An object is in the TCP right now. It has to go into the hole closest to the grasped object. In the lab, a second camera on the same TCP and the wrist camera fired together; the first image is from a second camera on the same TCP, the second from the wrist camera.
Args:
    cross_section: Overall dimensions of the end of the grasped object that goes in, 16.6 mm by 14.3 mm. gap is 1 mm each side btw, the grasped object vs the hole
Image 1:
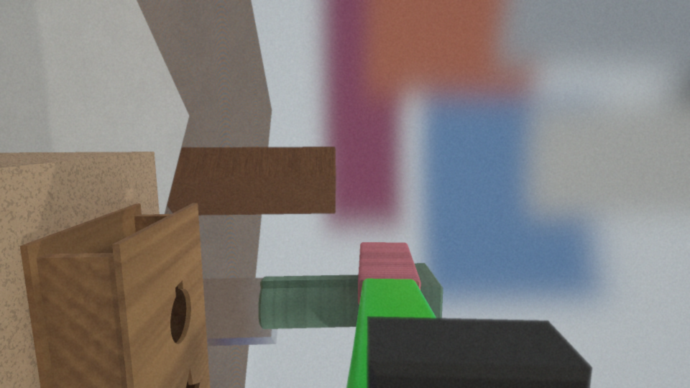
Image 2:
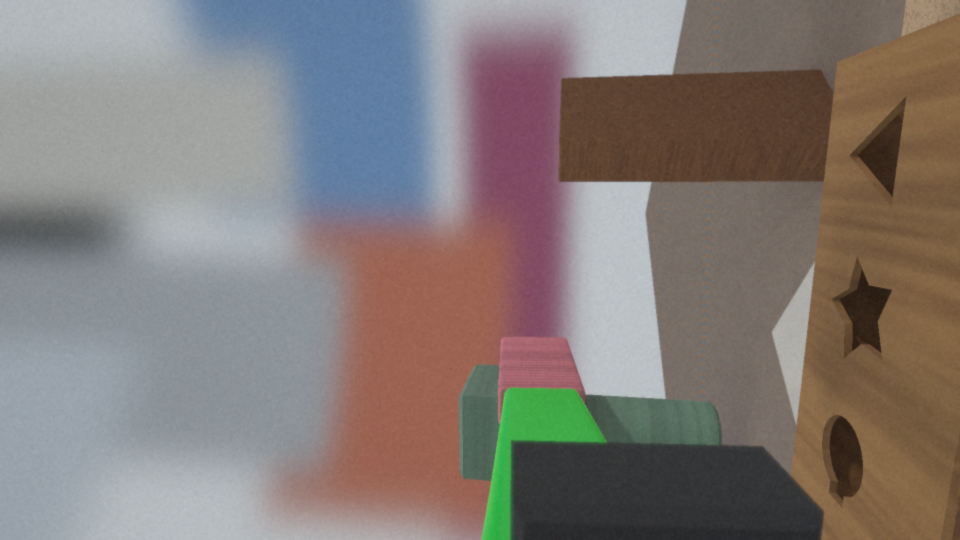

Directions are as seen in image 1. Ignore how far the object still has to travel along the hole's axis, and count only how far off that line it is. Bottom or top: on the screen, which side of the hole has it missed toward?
top
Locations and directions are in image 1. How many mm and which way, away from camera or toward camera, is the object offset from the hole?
5.0 mm away from the camera.
